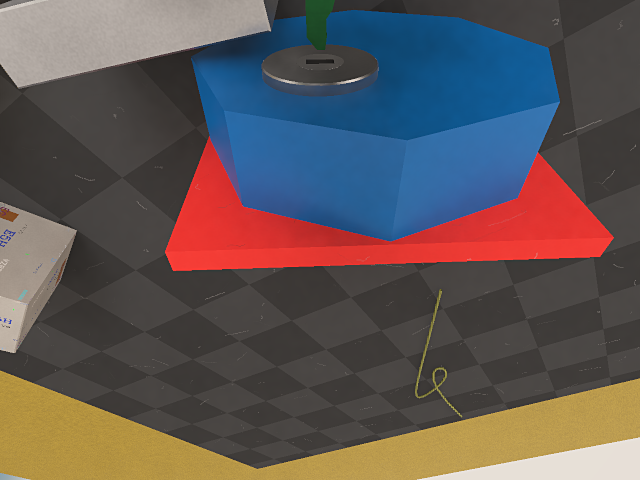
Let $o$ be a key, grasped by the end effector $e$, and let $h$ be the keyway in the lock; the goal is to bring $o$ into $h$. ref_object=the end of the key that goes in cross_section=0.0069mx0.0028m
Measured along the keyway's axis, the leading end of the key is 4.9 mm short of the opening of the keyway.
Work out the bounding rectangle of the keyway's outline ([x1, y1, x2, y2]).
[305, 59, 334, 64]
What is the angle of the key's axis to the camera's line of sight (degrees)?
63
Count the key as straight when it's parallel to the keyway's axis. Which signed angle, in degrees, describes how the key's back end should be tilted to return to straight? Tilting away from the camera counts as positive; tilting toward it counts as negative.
+11°
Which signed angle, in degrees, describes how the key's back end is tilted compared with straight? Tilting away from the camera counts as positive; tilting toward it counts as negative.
-11°
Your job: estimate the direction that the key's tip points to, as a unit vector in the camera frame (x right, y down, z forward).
[0.01, 0.58, 0.82]
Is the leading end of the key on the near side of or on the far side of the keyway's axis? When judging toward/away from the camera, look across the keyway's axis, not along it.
Near side
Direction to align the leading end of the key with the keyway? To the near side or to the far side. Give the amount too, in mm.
4.5 mm to the far side
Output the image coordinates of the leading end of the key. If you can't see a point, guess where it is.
[320, 46]
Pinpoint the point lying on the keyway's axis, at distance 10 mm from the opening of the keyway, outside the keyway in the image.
[319, 19]
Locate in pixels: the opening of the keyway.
[319, 61]
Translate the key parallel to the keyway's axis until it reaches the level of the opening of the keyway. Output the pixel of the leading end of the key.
[321, 67]
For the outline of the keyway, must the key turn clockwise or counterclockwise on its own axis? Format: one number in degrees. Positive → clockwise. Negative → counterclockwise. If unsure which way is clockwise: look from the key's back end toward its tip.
-2
